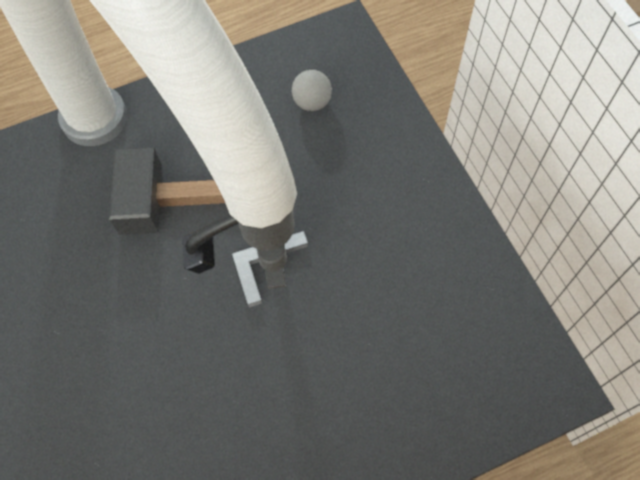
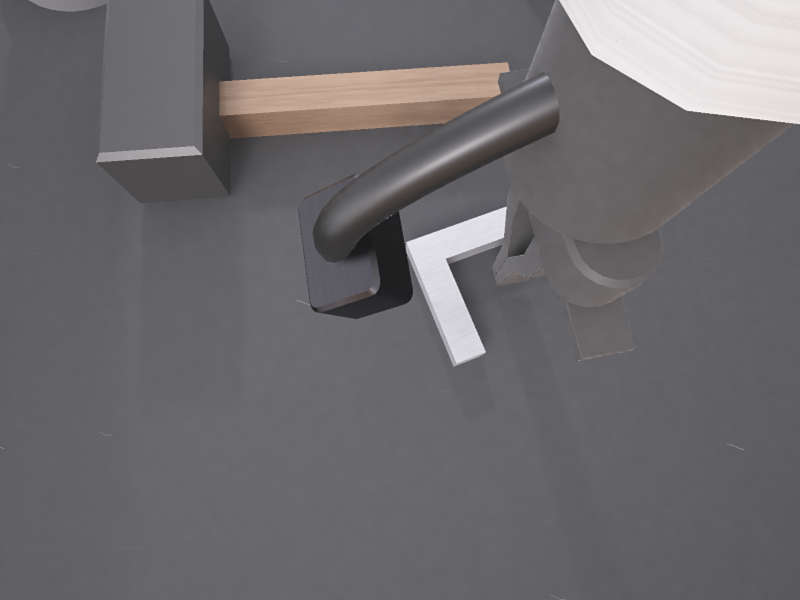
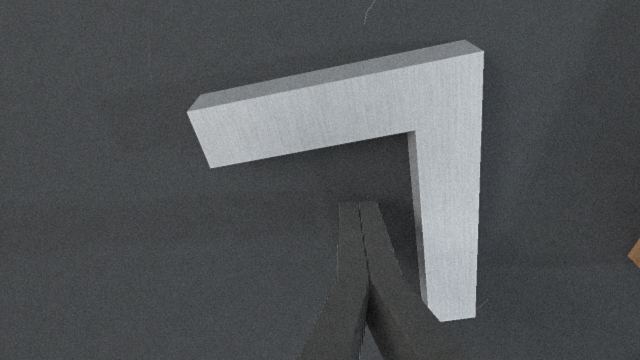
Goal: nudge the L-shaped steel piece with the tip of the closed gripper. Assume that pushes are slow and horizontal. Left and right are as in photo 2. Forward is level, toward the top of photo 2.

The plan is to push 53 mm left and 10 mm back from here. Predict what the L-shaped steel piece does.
It slides, and turns clockwise by about 15° (seen from above).
